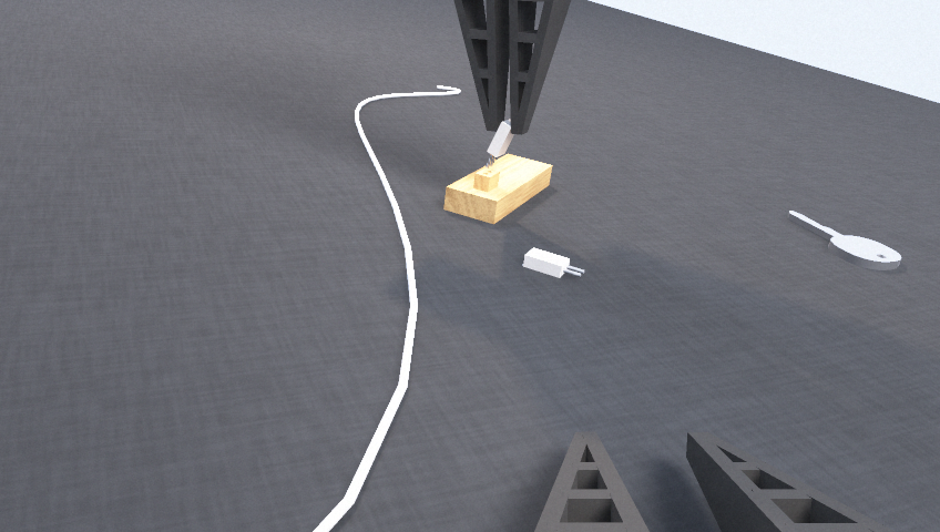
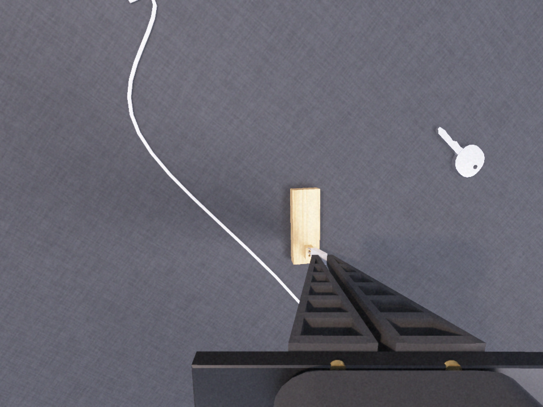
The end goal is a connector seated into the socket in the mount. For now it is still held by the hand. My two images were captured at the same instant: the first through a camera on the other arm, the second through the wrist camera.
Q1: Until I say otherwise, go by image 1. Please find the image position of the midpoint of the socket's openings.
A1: (487, 172)
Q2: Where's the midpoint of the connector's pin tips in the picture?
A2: (488, 166)
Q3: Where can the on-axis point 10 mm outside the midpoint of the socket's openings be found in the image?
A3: (491, 148)
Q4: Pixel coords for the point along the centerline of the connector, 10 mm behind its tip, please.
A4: (499, 145)
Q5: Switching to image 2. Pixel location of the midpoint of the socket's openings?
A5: (309, 253)
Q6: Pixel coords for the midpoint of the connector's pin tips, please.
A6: (308, 250)
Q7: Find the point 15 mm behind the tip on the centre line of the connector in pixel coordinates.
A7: (320, 256)
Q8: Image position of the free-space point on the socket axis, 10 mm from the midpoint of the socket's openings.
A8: (313, 258)
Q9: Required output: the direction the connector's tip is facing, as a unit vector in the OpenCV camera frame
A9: [-0.43, -0.15, 0.89]
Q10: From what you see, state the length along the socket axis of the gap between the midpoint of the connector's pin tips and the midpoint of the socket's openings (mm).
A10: 1 mm
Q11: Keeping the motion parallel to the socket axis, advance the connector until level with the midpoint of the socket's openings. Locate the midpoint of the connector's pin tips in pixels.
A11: (308, 249)
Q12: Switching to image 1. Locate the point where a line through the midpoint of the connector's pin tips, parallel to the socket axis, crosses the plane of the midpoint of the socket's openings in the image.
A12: (488, 169)
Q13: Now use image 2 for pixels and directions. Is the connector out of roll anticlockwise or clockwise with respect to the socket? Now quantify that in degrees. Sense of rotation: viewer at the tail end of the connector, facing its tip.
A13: Can't tell exactly from this view: somewhere between 24 deg clockwise and 17 deg anticlockwise. A closer look or another angle would help.
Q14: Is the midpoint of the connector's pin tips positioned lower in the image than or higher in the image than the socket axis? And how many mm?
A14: higher, 4 mm
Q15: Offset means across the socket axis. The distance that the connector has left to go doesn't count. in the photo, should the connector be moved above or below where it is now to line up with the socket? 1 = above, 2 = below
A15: 2
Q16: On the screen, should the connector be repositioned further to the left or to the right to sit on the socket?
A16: It should be repositioned further to the right.
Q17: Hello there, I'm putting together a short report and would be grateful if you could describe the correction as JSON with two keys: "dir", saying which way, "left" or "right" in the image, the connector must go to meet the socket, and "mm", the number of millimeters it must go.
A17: {"dir": "right", "mm": 1}
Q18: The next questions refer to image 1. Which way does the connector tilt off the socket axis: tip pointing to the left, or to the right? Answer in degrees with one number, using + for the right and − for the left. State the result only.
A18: -17
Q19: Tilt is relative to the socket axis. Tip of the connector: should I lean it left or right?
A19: Right.
